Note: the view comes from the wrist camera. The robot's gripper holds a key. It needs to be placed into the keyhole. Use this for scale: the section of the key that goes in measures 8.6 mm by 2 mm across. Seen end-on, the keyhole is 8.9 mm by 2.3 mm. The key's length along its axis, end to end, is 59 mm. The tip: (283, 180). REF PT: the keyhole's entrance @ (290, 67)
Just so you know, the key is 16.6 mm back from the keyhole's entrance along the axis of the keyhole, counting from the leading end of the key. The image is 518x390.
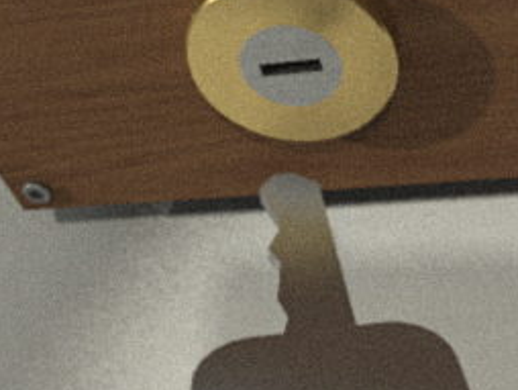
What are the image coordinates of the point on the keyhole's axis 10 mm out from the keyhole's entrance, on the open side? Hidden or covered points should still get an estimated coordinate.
(281, 117)
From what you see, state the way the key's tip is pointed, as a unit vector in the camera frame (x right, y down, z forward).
[-0.18, -0.58, 0.80]
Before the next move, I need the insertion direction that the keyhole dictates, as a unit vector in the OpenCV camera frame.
[0.08, -0.78, 0.62]
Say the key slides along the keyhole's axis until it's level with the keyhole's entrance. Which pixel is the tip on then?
(298, 95)
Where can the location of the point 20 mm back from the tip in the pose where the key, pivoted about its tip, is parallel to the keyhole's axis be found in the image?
(261, 303)
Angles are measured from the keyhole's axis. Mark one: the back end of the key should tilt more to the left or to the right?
left
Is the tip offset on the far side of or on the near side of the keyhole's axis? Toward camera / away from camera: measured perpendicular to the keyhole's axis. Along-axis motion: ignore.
Far side
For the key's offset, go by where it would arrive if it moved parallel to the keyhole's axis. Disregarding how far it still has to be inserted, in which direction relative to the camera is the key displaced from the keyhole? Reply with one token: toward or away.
away
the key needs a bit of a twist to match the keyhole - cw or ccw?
ccw
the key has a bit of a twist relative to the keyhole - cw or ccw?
cw
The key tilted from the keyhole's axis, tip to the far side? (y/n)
Yes
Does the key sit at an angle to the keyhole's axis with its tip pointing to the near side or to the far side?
Far side
